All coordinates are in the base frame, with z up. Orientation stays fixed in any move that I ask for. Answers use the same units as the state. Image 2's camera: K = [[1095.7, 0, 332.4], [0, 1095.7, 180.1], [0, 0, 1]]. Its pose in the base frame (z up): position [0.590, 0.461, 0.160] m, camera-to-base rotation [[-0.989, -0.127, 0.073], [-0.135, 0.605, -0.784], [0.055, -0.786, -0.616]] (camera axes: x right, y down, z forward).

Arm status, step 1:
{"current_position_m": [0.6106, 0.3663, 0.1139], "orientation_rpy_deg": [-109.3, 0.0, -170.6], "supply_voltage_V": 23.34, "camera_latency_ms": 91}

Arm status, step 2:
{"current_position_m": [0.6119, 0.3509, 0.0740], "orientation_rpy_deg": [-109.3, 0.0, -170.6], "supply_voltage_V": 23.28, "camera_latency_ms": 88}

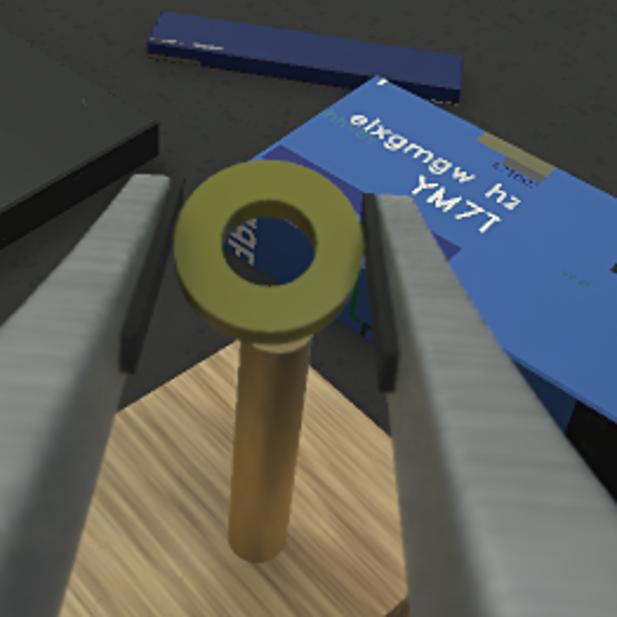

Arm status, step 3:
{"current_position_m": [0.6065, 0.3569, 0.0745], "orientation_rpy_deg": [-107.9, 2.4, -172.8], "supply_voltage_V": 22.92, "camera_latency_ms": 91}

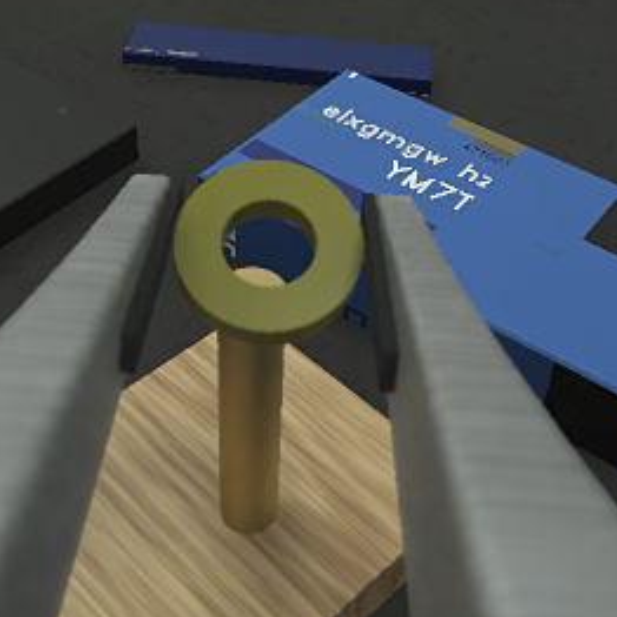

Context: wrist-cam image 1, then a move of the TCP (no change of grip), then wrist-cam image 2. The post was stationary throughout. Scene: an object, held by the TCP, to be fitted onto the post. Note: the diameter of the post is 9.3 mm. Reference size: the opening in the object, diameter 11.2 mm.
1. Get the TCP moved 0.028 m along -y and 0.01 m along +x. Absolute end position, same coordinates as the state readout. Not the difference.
[0.6165, 0.3289, 0.0745]
